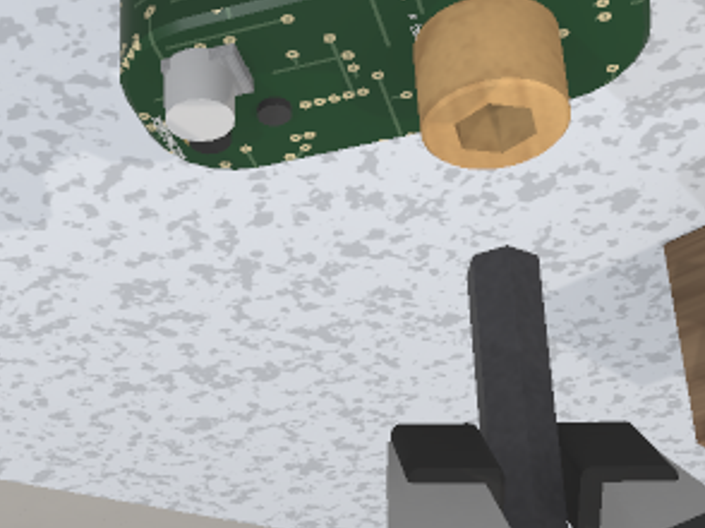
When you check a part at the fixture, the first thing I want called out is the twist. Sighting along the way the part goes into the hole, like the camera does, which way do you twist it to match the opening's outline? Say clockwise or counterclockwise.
counterclockwise
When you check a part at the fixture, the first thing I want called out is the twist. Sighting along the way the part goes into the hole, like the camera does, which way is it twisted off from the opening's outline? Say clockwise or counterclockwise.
clockwise
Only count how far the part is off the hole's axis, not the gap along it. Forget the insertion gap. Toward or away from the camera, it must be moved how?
Toward the camera
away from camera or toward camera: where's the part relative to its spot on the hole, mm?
away from camera, 10.5 mm
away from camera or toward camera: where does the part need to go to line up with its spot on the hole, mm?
toward camera, 10.5 mm
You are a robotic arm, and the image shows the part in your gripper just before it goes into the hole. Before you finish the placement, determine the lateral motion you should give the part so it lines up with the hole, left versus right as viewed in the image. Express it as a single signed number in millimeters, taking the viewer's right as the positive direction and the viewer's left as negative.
+0.9 mm
